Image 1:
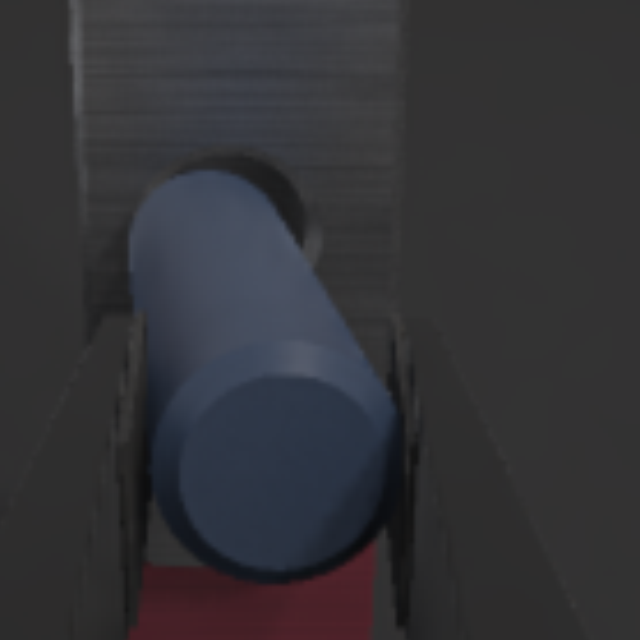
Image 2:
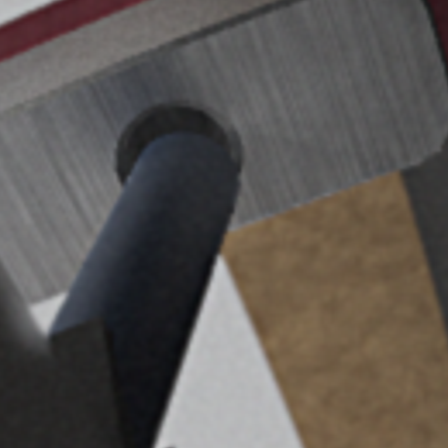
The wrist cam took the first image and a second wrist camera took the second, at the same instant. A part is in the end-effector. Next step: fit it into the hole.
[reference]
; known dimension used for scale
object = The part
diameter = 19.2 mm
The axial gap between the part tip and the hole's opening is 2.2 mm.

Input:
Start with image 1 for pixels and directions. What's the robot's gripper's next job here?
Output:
Tilt the part's back end 5° left and 15° farther from the camera, pivoting on its tip. Shift the part 2.8 mm right and 0.9 mm closer to the camera. Then slide it straight in.
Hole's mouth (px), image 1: x=228, y=232
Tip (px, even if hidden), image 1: x=205, y=245
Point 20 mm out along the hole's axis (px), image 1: x=224, y=307
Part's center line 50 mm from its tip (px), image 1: x=239, y=345
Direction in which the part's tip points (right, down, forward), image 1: [-0.10, -0.20, 0.97]
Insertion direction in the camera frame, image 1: [0.00, -0.44, 0.90]
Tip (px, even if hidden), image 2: x=189, y=176
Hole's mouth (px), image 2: x=179, y=159
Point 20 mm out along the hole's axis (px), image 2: x=189, y=211
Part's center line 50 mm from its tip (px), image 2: x=123, y=330
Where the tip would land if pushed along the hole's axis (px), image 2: x=188, y=170
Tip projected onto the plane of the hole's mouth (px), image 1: x=206, y=237
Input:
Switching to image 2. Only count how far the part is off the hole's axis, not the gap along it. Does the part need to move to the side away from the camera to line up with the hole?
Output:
No
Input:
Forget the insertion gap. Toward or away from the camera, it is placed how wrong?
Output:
Too far away from the camera
